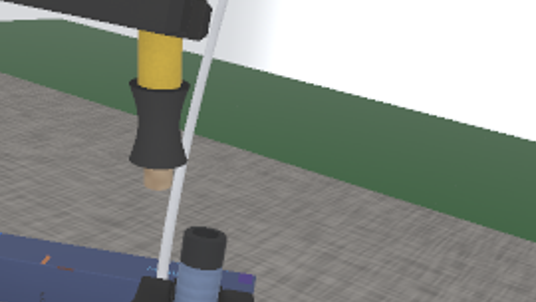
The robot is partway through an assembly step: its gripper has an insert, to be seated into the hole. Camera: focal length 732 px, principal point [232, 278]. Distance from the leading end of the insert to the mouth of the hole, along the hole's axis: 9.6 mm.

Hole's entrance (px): [205, 233]
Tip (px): [157, 185]
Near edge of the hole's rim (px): [205, 237]
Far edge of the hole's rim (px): [206, 228]
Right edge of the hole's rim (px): [220, 235]
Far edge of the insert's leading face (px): [158, 179]
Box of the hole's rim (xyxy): [191, 228, 220, 238]
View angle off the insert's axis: 68°
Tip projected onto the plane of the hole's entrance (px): [152, 226]
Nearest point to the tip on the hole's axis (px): [212, 191]
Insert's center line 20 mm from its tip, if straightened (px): [169, 91]

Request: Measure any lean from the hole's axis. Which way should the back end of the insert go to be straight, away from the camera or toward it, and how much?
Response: Away from the camera, 8 degrees.

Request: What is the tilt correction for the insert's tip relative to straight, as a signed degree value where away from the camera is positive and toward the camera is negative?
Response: -8°

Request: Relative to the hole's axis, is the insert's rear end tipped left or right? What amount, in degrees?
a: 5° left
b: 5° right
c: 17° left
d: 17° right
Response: a

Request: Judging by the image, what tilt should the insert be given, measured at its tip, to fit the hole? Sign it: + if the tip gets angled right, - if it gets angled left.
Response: -5°

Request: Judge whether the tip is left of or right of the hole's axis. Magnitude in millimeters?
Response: 12 mm left
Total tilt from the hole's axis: 9°
